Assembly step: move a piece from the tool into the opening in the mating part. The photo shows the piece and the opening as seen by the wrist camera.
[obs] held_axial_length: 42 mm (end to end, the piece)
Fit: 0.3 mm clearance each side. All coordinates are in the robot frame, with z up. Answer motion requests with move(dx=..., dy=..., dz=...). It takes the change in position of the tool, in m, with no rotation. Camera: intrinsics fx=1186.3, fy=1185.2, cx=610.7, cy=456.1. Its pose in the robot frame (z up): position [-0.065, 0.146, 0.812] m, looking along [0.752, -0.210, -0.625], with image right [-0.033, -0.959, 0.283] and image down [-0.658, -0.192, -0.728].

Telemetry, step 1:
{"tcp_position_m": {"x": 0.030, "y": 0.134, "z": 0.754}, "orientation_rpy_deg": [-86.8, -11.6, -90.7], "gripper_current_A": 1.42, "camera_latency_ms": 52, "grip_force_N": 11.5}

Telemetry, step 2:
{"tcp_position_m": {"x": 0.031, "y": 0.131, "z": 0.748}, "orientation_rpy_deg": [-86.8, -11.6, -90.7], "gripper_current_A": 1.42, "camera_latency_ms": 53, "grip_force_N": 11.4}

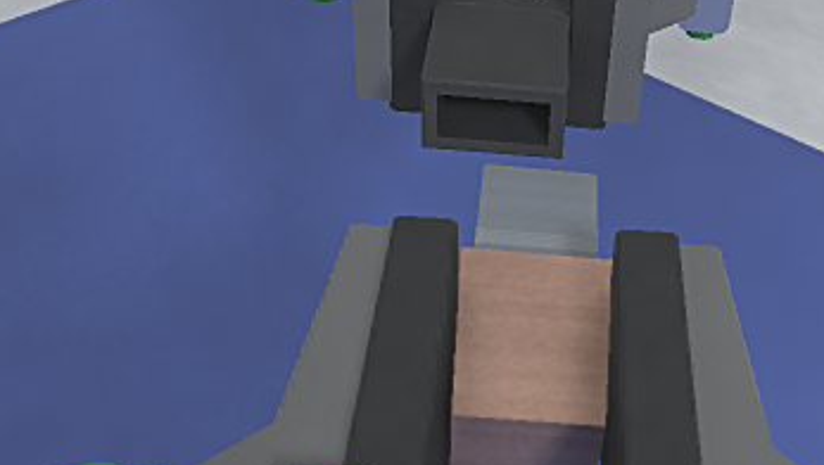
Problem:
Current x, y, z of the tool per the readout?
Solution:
{"x": 0.031, "y": 0.131, "z": 0.748}
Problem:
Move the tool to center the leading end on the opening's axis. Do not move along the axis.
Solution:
move(dx=0.000, dy=0.006, dz=0.001)
